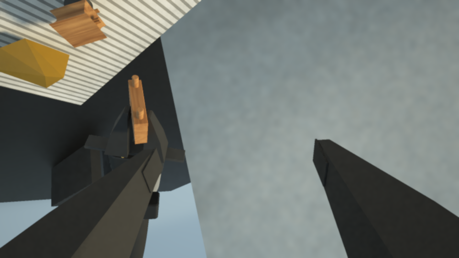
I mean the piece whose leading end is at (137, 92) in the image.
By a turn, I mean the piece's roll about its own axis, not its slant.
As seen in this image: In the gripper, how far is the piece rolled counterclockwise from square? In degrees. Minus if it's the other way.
20
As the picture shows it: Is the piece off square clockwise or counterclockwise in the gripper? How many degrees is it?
20° counterclockwise
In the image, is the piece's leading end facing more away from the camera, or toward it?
toward
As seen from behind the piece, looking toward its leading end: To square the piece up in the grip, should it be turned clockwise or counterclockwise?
counterclockwise
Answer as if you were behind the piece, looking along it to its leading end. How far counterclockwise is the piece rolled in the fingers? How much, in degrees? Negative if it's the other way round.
-20
